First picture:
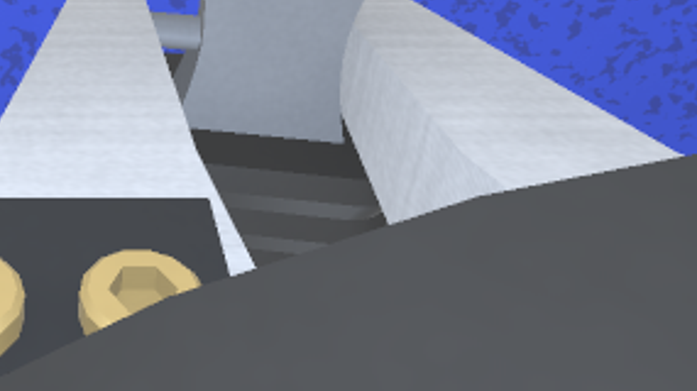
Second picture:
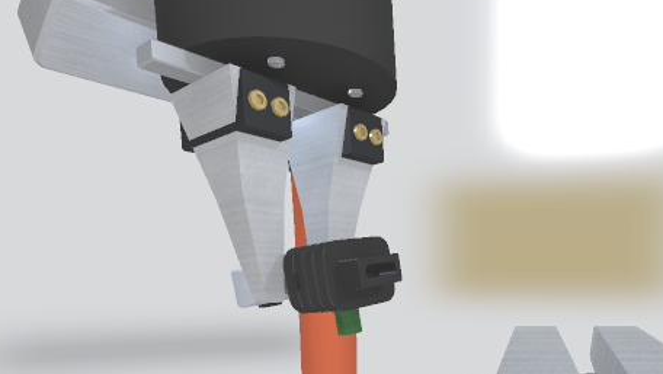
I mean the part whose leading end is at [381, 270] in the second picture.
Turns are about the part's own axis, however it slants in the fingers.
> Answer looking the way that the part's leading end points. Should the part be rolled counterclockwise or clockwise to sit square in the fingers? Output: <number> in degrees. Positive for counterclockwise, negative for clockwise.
8
